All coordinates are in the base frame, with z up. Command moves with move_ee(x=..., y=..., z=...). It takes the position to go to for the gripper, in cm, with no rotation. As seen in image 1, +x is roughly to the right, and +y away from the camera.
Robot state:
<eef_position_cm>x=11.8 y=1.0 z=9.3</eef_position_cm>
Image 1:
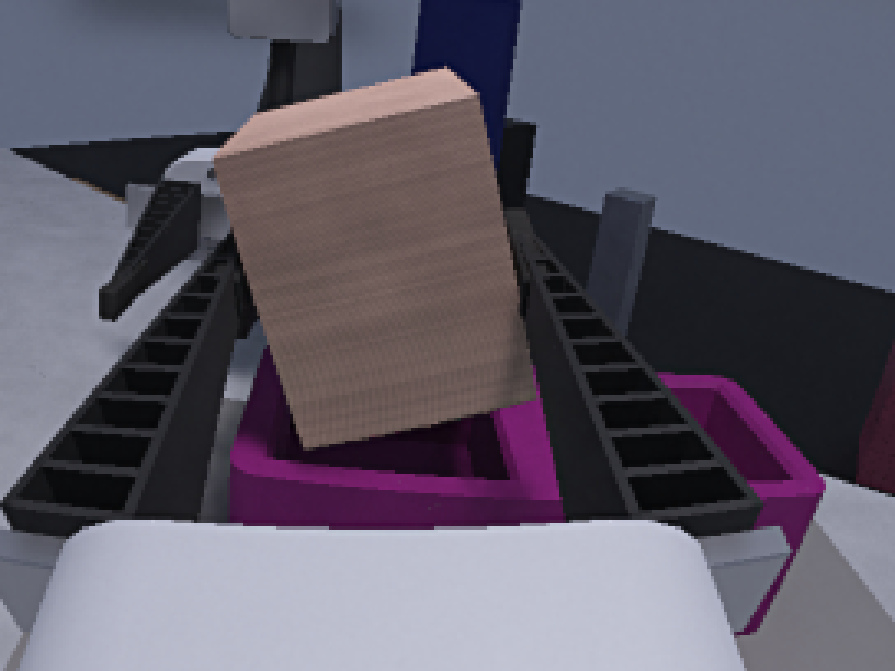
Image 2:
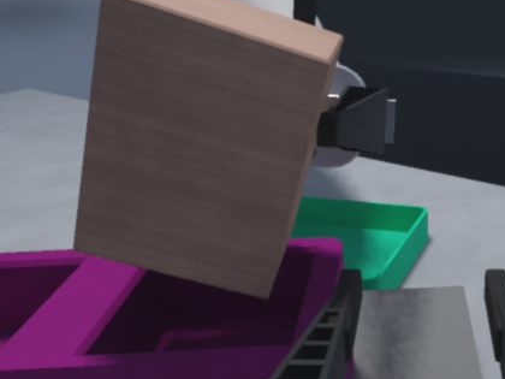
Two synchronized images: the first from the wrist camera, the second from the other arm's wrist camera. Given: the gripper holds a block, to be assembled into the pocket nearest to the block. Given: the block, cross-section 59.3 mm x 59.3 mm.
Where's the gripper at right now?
x=11.8 y=1.0 z=9.3
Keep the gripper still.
move_ee(x=11.8, y=1.0, z=9.3)
